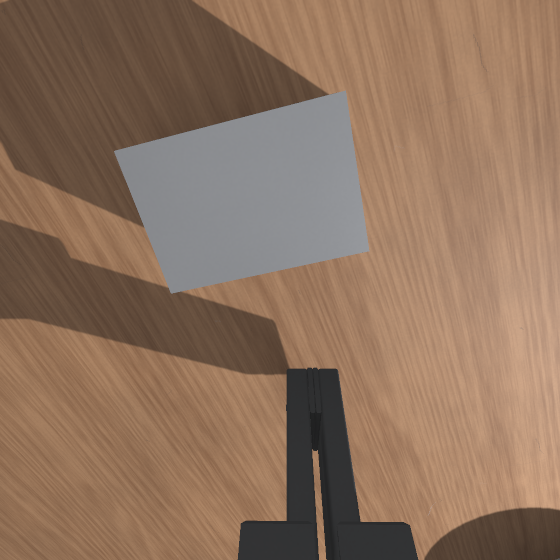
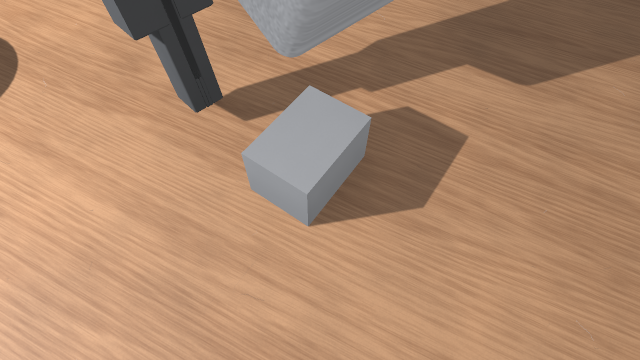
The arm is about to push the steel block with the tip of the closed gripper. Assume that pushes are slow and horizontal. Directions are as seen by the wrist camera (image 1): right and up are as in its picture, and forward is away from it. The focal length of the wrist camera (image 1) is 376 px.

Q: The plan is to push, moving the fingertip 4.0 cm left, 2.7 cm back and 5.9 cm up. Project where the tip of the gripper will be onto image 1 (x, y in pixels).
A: (180, 209)

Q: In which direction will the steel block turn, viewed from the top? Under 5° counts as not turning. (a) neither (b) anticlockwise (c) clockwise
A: c

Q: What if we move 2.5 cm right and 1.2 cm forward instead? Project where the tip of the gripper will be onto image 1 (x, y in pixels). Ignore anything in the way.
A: (372, 378)

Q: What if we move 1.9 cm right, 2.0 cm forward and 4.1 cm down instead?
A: (353, 473)
